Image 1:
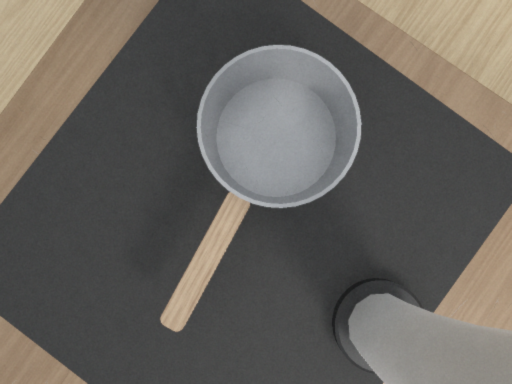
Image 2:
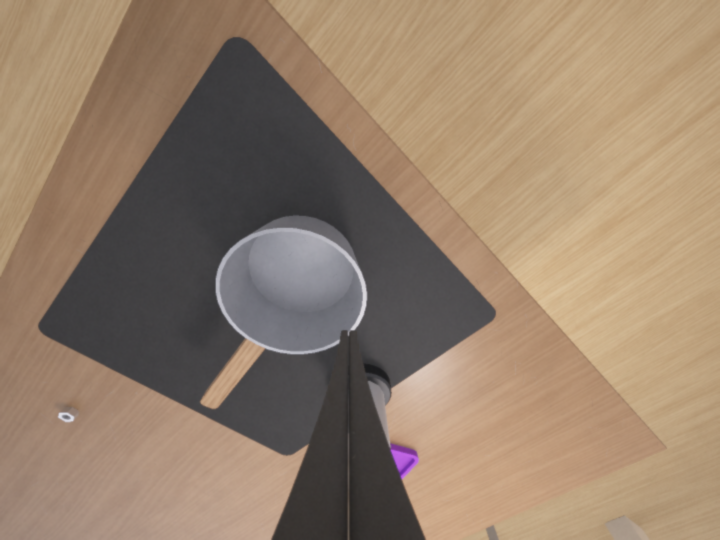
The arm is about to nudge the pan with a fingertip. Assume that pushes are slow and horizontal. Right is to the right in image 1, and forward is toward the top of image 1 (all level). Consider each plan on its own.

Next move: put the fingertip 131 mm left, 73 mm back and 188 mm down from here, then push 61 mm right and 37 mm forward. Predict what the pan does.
It slides, and turns clockwise by about 30° (seen from above).

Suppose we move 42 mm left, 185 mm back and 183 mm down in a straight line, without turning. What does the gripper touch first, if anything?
The pan

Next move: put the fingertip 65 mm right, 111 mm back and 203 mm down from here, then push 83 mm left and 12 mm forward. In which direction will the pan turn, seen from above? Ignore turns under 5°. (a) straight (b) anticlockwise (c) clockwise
a

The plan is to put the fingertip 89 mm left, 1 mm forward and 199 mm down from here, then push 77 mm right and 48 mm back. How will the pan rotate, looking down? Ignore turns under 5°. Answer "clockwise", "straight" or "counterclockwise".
clockwise

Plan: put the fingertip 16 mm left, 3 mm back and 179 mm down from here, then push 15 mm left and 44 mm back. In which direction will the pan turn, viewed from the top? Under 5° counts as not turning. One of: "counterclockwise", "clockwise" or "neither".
neither

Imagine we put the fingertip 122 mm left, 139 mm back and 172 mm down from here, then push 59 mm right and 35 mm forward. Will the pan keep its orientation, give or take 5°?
Yes.

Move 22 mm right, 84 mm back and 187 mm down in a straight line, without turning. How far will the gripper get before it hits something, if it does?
About 175 mm

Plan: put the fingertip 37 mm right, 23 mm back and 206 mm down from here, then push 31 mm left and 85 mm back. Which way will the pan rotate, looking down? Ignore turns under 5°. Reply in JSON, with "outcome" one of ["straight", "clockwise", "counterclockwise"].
{"outcome": "clockwise"}

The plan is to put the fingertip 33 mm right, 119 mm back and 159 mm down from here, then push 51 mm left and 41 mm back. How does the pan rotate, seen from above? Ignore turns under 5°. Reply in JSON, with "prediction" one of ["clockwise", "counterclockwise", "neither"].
{"prediction": "clockwise"}

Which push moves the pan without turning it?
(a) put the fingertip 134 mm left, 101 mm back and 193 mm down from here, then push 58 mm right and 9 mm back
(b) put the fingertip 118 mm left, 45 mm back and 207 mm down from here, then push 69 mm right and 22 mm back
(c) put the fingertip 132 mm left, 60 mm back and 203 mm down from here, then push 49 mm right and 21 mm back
(c)

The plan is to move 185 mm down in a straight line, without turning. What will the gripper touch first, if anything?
Nothing
